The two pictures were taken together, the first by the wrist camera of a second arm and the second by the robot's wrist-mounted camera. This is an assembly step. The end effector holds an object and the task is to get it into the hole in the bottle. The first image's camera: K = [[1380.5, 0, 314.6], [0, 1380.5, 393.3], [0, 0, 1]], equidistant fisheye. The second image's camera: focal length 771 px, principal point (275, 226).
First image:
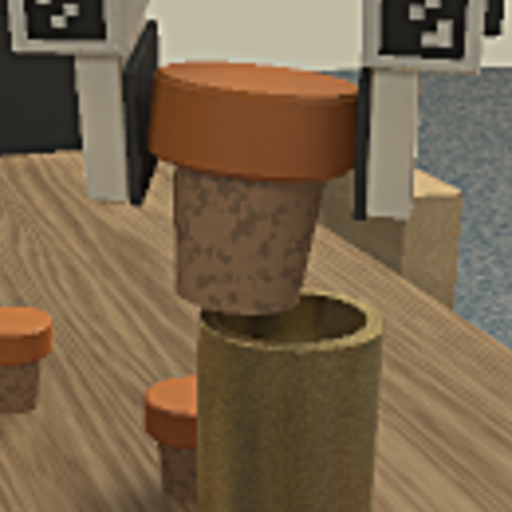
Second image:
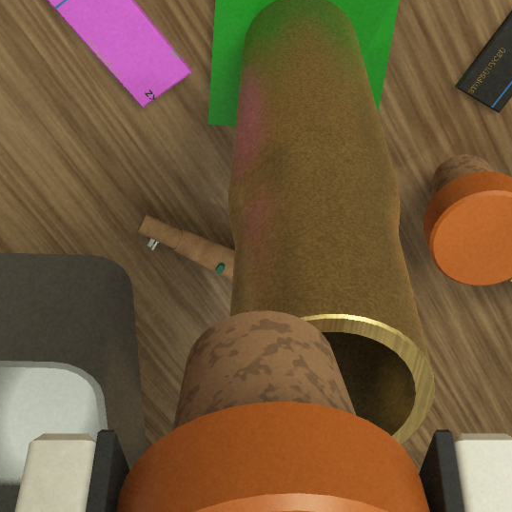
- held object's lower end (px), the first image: (237, 294)
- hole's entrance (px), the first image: (291, 315)
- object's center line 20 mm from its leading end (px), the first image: (249, 176)
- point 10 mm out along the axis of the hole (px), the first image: (293, 256)
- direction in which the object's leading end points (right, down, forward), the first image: [-0.11, 0.93, 0.36]
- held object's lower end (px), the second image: (260, 370)
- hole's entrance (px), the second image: (329, 398)
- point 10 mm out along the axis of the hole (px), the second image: (333, 453)
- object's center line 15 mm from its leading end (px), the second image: (267, 454)
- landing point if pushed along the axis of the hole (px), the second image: (260, 366)
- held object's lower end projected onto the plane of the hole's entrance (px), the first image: (237, 299)

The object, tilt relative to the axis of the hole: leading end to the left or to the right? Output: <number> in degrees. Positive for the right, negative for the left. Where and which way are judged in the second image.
-4

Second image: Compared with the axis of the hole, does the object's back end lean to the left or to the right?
right

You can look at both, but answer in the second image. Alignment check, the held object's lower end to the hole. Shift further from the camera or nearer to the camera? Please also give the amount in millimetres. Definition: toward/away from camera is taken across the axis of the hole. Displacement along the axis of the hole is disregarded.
6.4 mm further

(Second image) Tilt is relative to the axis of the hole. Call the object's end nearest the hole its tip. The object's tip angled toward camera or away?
away

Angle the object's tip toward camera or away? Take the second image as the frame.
toward

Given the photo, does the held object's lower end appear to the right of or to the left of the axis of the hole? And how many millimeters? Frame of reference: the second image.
9.4 mm left
